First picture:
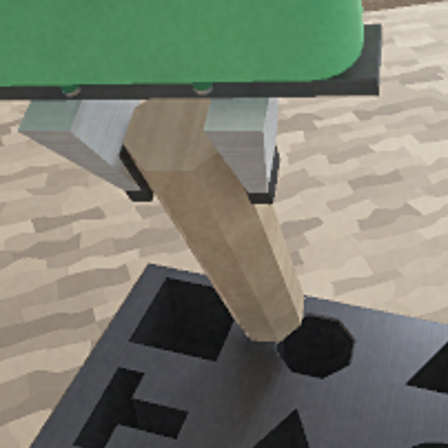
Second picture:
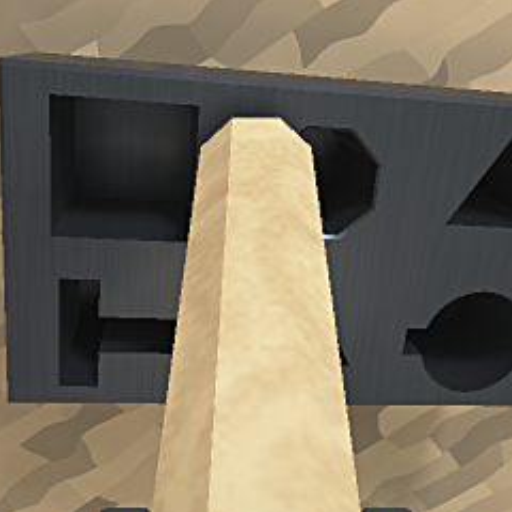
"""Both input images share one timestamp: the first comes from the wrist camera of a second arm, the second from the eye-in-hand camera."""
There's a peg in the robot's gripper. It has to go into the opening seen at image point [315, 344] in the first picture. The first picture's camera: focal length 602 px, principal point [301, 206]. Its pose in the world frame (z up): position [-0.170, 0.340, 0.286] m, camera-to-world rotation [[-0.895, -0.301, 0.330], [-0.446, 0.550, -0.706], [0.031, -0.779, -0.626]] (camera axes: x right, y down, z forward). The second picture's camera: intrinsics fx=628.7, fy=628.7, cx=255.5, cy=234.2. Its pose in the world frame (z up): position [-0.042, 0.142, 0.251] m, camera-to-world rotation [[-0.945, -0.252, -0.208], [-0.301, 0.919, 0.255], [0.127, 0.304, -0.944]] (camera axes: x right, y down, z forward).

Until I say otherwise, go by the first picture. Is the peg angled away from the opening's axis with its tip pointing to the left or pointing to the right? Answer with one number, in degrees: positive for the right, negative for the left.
10
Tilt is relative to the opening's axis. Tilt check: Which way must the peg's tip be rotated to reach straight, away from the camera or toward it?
The tip must be rotated 19° toward the camera.
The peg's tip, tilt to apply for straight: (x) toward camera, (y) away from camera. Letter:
x
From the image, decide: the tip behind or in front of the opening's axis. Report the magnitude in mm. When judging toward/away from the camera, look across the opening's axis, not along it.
behind, 11.6 mm
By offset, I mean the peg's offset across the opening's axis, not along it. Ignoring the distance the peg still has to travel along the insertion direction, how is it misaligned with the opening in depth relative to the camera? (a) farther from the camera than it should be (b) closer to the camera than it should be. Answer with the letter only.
a
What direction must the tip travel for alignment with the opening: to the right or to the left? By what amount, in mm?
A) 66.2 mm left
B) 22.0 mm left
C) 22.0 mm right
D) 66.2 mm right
C
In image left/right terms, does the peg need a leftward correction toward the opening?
No
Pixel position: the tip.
[270, 309]
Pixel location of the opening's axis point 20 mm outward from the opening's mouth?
[317, 316]
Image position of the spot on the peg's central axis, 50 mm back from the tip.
[247, 261]
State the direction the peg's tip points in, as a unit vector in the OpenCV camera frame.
[0.14, 0.53, 0.84]
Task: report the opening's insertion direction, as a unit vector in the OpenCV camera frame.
[-0.03, 0.78, 0.63]
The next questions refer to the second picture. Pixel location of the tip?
[255, 166]
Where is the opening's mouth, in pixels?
[323, 184]
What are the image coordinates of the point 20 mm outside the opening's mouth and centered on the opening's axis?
[339, 199]
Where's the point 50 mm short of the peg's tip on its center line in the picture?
[255, 279]
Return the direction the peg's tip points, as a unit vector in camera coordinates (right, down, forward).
[0.00, -0.62, 0.79]
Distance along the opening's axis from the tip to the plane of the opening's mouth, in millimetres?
10.6 mm
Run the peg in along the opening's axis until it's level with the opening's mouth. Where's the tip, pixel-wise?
[251, 160]
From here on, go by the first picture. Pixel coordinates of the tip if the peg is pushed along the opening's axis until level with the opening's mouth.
[270, 323]
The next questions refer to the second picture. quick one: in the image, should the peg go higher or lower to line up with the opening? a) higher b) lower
b
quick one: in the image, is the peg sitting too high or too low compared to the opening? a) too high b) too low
a
